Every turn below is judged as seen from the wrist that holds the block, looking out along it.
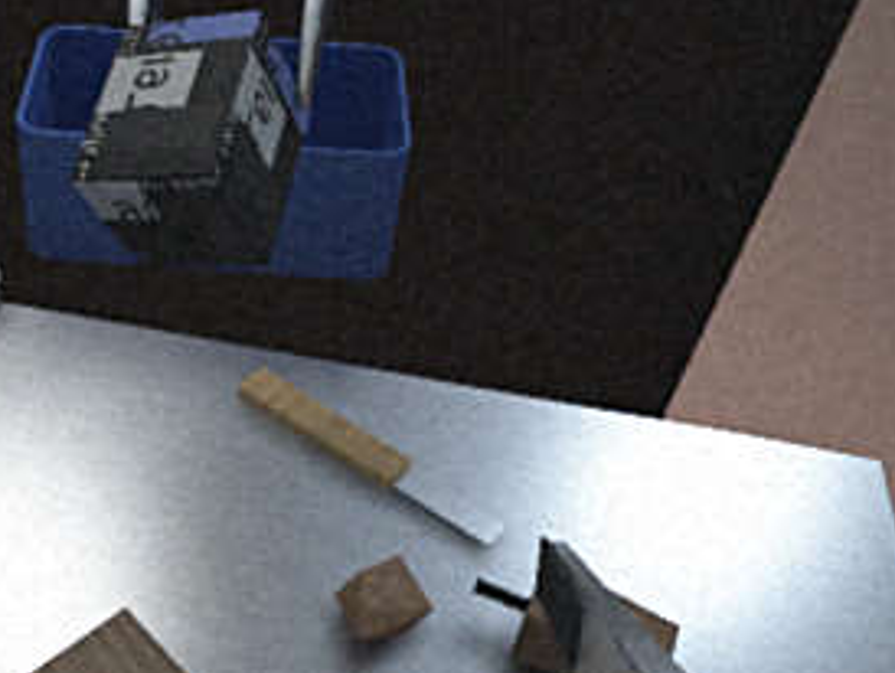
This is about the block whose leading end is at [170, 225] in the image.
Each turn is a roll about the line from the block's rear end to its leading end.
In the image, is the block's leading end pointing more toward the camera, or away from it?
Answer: toward
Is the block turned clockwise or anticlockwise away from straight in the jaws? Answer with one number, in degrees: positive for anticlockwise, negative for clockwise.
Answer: -15.3
